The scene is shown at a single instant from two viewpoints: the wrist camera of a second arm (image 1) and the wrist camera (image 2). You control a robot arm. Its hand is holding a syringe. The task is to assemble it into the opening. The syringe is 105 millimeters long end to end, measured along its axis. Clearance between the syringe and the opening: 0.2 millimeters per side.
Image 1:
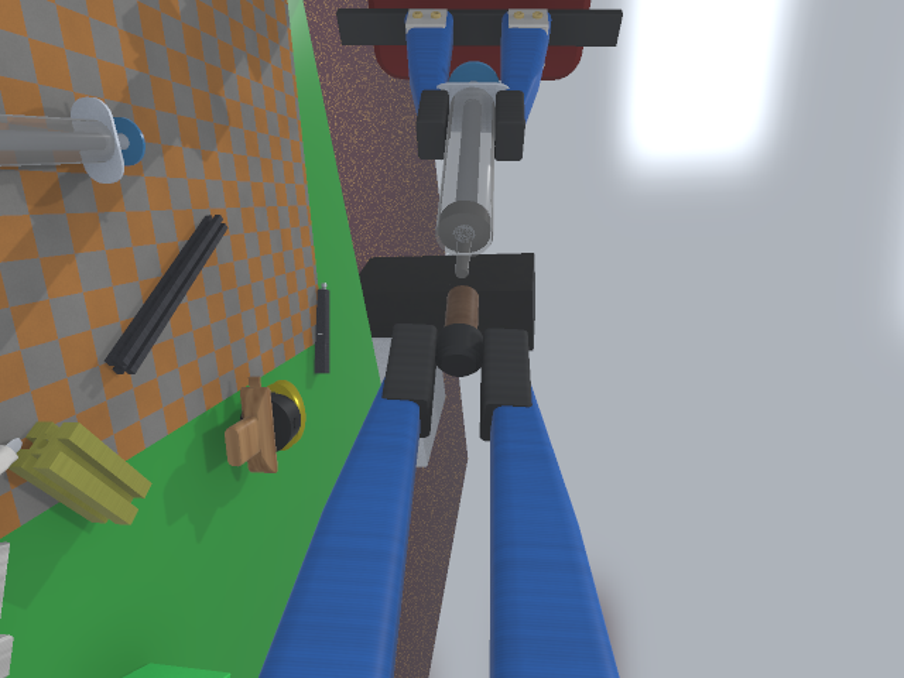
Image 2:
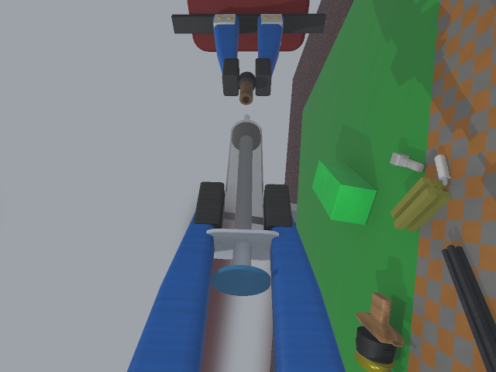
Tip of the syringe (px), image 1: (461, 273)
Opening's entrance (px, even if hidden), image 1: (463, 296)
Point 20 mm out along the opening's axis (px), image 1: (466, 249)
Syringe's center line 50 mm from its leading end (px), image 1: (468, 169)
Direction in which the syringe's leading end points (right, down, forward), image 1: [-0.06, 0.79, -0.61]
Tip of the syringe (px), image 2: (247, 116)
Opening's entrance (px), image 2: (246, 99)
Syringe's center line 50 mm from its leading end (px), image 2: (244, 175)
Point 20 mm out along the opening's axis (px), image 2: (245, 120)
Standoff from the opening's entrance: 12.7 mm
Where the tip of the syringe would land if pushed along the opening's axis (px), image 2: (247, 104)
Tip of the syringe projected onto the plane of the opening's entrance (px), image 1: (459, 304)

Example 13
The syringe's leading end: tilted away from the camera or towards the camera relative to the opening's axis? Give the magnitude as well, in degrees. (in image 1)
Away, 5°

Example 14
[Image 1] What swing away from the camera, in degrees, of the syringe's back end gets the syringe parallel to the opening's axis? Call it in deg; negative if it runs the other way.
5

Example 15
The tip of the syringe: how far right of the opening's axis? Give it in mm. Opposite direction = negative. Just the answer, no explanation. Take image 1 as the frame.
-0.8

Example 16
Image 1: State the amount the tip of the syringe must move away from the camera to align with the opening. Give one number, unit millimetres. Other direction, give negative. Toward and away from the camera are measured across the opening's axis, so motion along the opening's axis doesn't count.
-3.1

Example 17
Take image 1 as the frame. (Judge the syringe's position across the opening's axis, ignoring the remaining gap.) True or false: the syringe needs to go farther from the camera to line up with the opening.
False
